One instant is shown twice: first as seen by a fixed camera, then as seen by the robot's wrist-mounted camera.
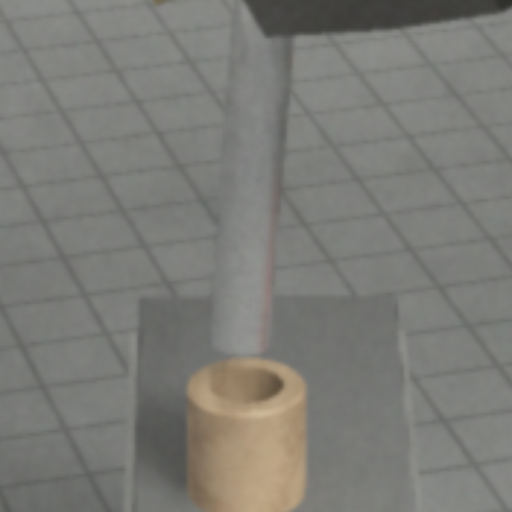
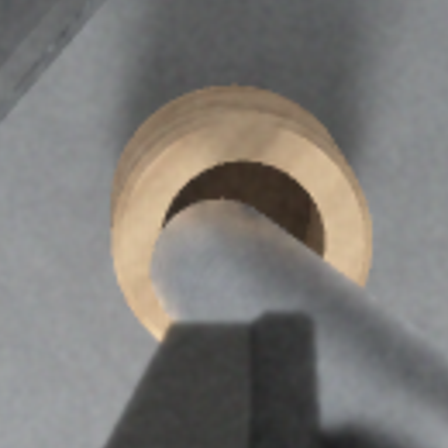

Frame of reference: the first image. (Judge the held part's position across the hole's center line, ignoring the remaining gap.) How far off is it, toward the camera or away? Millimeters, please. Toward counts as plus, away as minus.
+1 mm
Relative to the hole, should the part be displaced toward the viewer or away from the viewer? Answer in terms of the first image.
Away from the viewer
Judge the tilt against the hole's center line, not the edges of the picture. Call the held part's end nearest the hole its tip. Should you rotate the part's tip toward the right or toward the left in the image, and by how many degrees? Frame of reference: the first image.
Toward the right, 4°
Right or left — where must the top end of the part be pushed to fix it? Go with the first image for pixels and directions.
It must be pushed to the left.
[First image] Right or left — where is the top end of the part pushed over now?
It is pushed over to the right.
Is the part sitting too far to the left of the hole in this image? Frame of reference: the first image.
Yes
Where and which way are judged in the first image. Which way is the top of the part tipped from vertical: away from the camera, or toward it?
away
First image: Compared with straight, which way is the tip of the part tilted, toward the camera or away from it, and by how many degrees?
Toward the camera, 5°
